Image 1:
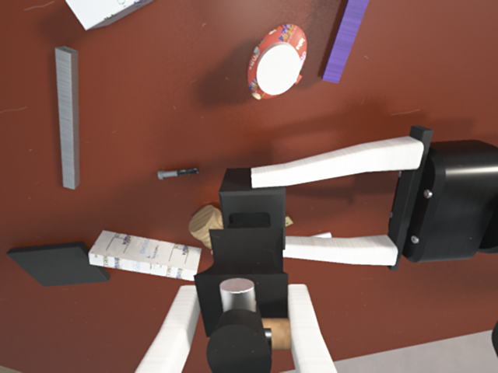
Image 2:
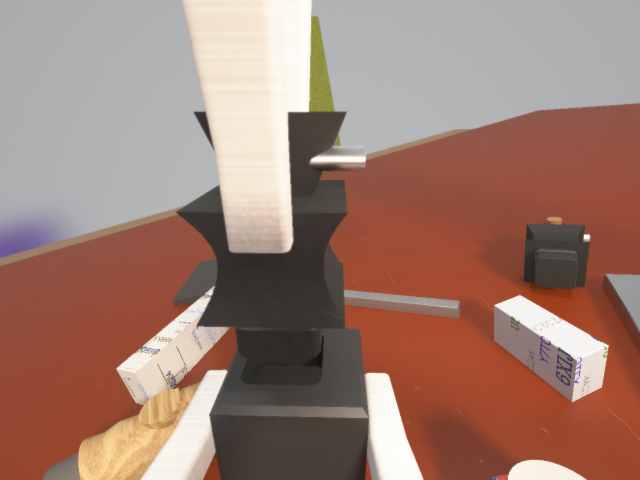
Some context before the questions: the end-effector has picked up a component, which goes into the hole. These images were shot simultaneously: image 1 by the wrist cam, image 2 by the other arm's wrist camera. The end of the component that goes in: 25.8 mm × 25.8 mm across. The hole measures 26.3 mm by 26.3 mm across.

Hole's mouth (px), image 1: (250, 229)
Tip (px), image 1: (249, 239)
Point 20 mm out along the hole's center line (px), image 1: (248, 250)
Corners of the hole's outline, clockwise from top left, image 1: (228, 213), (270, 211), (271, 245), (232, 246)
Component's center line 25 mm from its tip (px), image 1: (247, 269)
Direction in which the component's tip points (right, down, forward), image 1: [0.03, -0.44, 0.90]
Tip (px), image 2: (284, 333)
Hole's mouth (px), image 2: (285, 355)
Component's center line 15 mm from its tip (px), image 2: (281, 294)
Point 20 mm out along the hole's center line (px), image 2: (282, 306)
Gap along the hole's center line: 10 mm
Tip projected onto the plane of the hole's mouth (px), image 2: (285, 355)
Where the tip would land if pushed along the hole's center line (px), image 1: (250, 229)

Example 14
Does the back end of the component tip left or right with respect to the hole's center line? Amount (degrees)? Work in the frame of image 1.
0°

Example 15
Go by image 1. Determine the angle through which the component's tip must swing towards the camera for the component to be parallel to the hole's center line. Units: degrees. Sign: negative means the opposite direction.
0

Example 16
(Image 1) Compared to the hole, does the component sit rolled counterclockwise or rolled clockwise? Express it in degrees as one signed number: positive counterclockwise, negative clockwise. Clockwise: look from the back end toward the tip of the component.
0

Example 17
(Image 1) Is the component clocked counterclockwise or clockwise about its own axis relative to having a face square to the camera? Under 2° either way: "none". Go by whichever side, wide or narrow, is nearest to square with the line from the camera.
Counterclockwise
